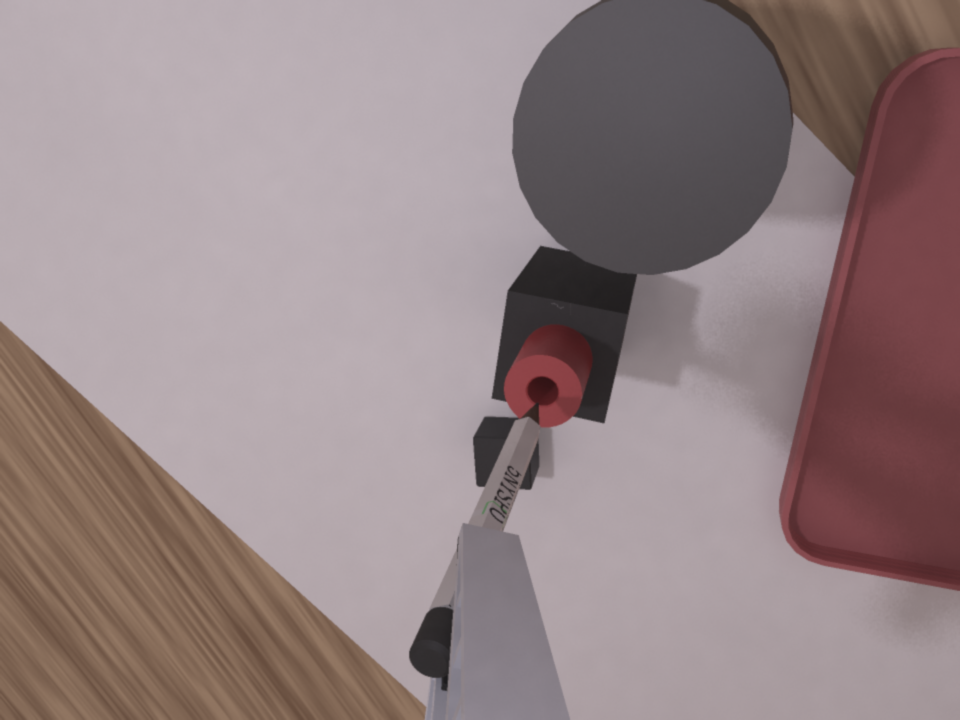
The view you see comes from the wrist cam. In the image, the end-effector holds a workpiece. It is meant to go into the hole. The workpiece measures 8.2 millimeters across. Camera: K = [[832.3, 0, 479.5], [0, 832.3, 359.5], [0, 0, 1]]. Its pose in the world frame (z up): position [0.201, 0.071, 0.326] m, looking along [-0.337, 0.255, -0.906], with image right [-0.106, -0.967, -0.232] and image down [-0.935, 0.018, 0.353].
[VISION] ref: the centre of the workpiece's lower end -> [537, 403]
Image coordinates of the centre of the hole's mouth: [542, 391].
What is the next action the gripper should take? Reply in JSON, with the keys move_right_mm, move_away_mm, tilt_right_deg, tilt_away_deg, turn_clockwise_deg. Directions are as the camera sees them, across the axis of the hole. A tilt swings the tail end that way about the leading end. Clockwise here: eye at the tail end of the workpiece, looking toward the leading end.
{"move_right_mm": 0.0, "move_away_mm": -0.1, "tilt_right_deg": 0, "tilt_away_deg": 0, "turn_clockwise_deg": 0}
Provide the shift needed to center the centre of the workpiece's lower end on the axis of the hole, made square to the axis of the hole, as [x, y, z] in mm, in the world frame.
[0.1, 0.0, 0.0]
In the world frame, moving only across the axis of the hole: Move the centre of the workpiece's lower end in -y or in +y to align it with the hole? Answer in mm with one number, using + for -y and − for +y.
0
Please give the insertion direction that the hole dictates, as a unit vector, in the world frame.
[0.00, 0.00, -1.00]
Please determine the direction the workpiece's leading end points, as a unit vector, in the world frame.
[0.00, 0.00, -1.00]
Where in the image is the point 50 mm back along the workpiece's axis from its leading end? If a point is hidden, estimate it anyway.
[502, 487]
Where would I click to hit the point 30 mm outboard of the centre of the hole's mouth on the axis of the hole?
[524, 434]
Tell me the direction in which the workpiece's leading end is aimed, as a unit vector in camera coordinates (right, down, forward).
[0.23, -0.36, 0.91]
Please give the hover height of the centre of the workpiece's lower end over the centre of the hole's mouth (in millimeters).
9 mm
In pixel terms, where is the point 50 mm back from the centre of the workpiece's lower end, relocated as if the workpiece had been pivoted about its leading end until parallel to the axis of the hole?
[502, 486]
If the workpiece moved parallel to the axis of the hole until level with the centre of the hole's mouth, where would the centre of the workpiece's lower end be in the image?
[542, 392]
